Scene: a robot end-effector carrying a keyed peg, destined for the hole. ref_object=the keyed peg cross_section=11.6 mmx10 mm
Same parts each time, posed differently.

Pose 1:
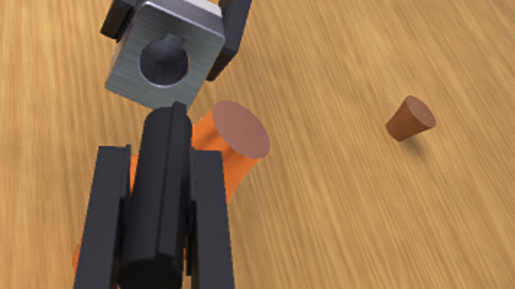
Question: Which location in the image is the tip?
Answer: (168, 126)

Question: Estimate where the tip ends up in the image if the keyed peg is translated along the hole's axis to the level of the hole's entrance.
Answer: (170, 82)

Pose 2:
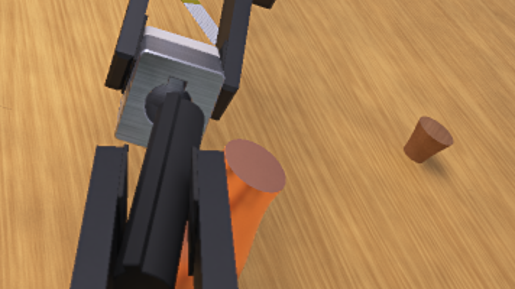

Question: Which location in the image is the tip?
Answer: (180, 117)

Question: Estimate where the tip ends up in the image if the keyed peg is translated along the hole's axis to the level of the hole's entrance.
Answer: (178, 77)

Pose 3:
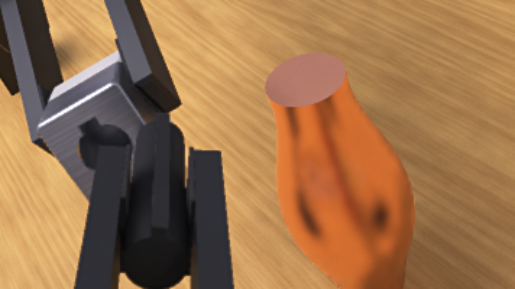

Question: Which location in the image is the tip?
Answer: (160, 141)

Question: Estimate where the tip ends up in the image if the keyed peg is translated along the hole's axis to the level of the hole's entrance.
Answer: (160, 134)

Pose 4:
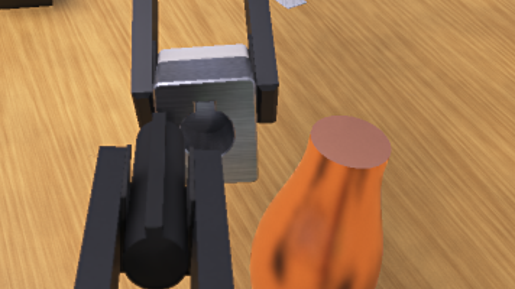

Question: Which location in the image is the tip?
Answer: (160, 141)

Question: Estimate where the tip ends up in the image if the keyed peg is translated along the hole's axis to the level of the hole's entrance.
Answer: (161, 135)

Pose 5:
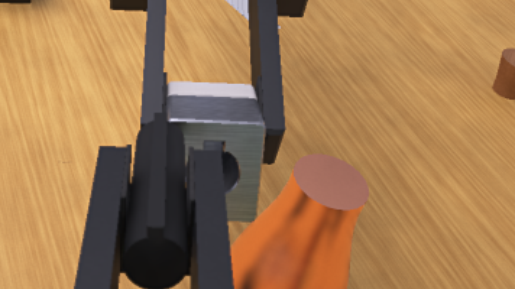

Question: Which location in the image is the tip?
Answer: (160, 141)

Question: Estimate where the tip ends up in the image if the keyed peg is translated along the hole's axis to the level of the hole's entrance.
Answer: (160, 136)

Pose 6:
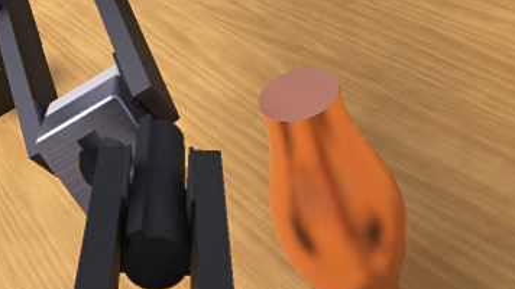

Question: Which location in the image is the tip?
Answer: (160, 141)

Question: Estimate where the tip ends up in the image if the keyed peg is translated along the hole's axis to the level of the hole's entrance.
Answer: (160, 139)

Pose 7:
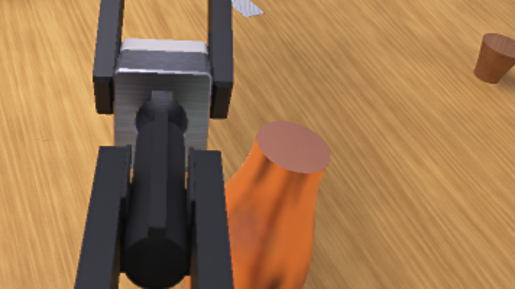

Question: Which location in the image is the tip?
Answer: (160, 141)

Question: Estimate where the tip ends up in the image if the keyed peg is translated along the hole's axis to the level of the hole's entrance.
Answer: (161, 122)

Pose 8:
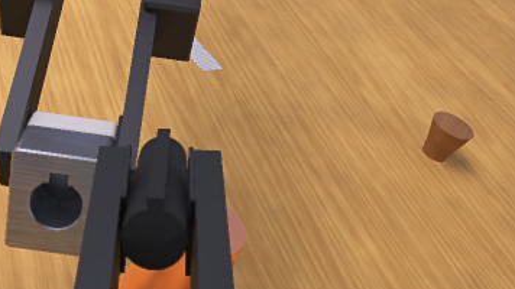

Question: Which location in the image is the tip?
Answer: (162, 159)

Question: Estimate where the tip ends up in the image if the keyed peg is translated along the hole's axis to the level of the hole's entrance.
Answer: (162, 156)
